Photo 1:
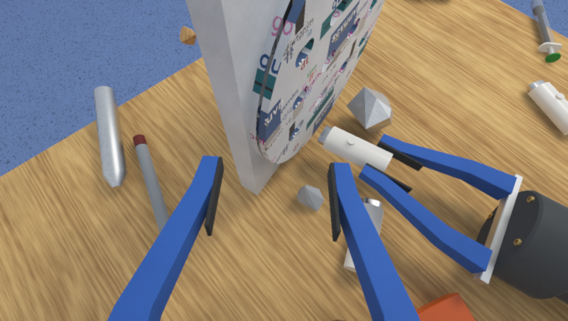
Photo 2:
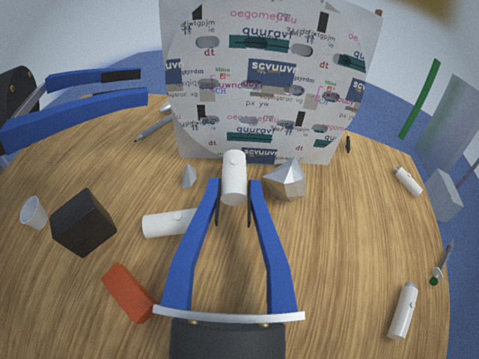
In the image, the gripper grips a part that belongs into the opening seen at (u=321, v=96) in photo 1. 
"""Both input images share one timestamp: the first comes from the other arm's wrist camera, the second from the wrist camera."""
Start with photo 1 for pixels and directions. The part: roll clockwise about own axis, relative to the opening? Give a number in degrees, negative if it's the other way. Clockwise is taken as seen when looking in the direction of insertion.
0
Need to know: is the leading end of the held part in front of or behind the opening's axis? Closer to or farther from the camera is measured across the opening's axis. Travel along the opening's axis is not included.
behind
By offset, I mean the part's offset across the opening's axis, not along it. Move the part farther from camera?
No
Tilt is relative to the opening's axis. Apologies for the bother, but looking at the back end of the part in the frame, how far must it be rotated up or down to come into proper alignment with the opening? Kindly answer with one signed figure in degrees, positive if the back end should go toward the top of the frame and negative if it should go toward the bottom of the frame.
-2°
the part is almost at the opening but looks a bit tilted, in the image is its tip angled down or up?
its tip is angled down.
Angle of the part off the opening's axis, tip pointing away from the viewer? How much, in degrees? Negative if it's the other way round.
+1
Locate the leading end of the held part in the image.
(322, 133)
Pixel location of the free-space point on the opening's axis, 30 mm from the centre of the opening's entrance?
(356, 113)
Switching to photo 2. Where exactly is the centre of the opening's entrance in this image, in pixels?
(248, 121)
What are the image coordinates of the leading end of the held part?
(234, 152)
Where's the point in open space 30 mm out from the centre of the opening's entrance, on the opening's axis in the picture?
(249, 140)
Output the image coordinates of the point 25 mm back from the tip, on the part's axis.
(234, 170)
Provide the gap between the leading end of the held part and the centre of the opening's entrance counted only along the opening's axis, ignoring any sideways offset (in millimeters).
11.4
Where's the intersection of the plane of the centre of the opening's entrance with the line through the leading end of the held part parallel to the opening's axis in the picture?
(234, 145)
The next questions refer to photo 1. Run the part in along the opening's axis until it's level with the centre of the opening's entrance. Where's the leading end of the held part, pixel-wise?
(310, 127)
